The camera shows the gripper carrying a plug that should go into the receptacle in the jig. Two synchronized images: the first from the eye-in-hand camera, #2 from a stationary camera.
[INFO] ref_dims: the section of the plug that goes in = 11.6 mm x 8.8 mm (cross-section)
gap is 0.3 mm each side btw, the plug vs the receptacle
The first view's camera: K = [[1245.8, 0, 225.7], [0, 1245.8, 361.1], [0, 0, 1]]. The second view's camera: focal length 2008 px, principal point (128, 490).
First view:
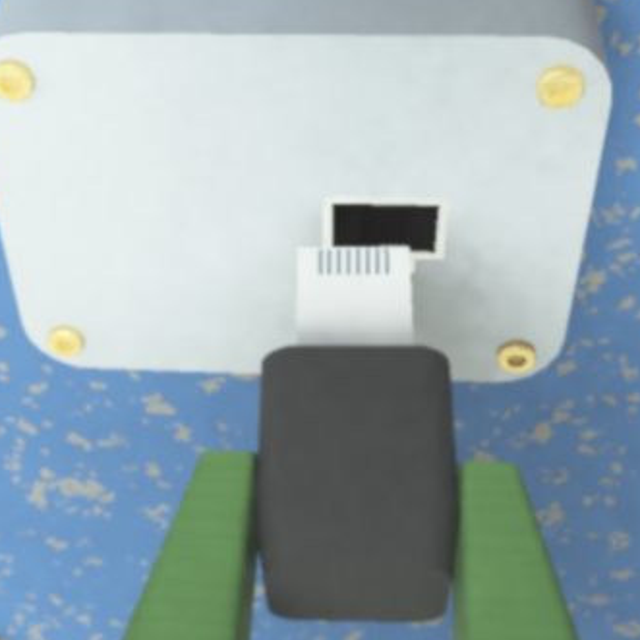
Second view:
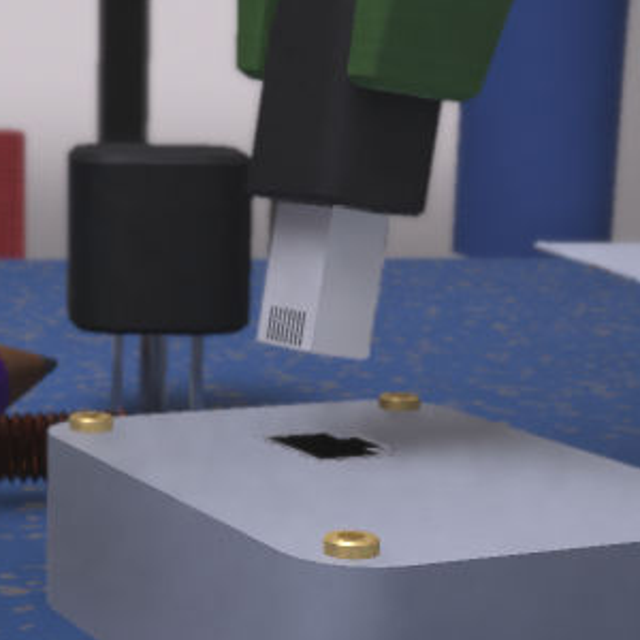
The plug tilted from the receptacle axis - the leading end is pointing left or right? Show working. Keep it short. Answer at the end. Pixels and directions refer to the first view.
Leading end at (352, 265)
30 mm back along its center line: (356, 512)
If it were straight, that would be at (342, 484)
The difference has a component of 13.8 px right
At about 10.85 px/mm, that's 13.8 / 10.85 = 1.3 mm
Its tail end leans asin(1.3 / 30) = 2° that way, so its leading end points left
Answer: Left

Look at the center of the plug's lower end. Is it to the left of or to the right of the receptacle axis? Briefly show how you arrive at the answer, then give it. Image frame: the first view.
Leading end at (352, 265), receptacle at (384, 227)
Gap along the axis ≈ 11.0 mm
Pushed straight in, it lands at (355, 201)
Its miss has a component of 29.7 px left
Scale that way ≈ 8.76 px/mm
Offset = 29.7 / 8.76 = 3.4 mm
Answer: Left

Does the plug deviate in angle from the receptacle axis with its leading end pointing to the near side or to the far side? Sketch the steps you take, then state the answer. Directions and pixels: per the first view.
If it were straight, the plug would be seen about 42° from end-on
It's seen about 51° from end-on
Its tail end leans 51 - 42 = 9° to the far side, so its leading end points to the near side
Answer: Near side

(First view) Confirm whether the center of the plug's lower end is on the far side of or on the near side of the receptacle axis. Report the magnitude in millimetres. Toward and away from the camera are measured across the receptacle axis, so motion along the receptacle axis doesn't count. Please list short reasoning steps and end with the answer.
The first view: leading end at (352, 265), receptacle at (384, 227)
The second view: leading end at (310, 351), receptacle at (322, 446)
Let g be the gap along the axis, d the offset away from the first view's camera, and s the offset to the right in the first view
s ≈ -3.4 mm
In the first view it looks 4.1 mm out along the axis: 0.64 g + 0.77 d + 0.01 s = 4.1
In the second view it looks 9.8 mm out along the axis: 0.98 g + 0.1 d + 0.17 s = 9.8
Solving: g = 11.0 mm, d = -3.8 mm
Answer: 3.8 mm to the near side

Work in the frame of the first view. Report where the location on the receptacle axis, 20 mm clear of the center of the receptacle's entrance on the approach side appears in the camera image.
(382, 350)

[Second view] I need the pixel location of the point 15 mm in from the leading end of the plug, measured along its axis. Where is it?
(332, 206)

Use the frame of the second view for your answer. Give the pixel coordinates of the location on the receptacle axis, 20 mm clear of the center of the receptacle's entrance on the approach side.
(329, 259)

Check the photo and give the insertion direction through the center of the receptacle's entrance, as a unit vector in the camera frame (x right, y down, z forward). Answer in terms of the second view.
[-0.02, 0.97, 0.22]

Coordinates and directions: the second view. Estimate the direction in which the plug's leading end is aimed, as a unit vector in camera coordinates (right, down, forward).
[-0.14, 0.98, 0.12]

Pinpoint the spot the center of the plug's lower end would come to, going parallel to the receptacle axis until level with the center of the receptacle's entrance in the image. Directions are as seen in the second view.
(306, 454)
